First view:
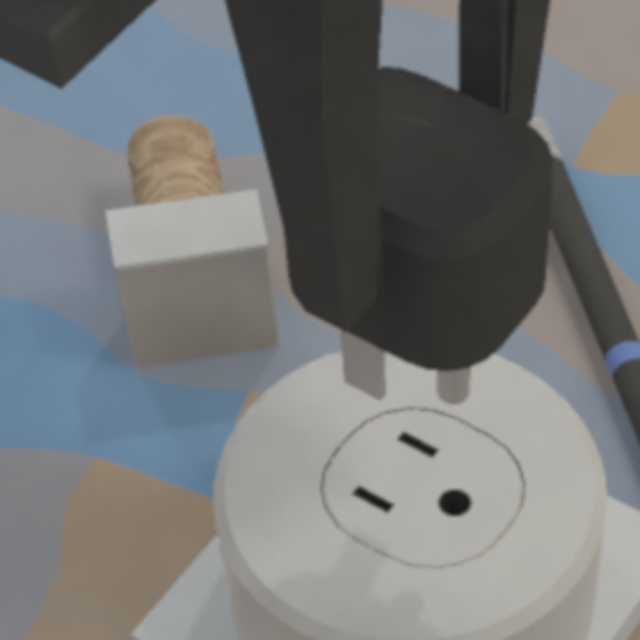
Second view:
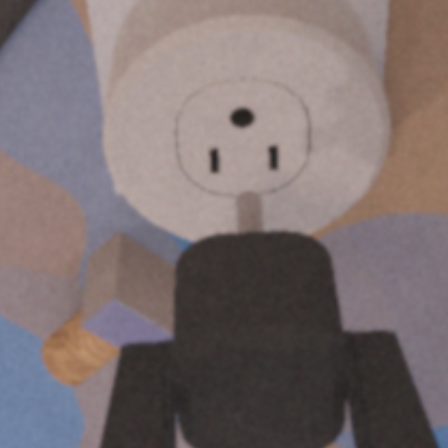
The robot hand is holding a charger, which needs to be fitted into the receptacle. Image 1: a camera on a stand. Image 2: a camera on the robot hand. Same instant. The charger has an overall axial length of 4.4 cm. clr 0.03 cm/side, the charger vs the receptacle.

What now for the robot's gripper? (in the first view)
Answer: It's lined up and straight, so push it straight in.

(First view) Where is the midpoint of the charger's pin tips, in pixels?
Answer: (419, 376)

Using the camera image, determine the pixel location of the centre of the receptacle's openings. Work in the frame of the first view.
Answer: (423, 486)

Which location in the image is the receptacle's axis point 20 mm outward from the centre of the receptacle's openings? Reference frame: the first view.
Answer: (421, 404)

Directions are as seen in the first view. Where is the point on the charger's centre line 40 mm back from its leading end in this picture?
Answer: (415, 170)

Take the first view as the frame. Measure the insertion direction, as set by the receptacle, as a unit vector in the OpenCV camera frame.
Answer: [-0.02, 0.50, 0.87]

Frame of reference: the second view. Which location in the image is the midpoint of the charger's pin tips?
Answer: (249, 222)

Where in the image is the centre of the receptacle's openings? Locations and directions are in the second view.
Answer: (243, 140)

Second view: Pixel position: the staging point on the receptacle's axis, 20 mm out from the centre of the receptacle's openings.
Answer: (247, 200)

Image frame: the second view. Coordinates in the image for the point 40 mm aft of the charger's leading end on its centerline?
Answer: (260, 388)

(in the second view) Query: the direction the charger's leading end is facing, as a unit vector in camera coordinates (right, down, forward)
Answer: [-0.01, -0.62, 0.78]

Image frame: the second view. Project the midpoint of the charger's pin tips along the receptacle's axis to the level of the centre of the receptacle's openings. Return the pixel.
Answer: (243, 141)

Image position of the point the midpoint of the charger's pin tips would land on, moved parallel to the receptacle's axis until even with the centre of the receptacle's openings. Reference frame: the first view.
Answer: (421, 485)
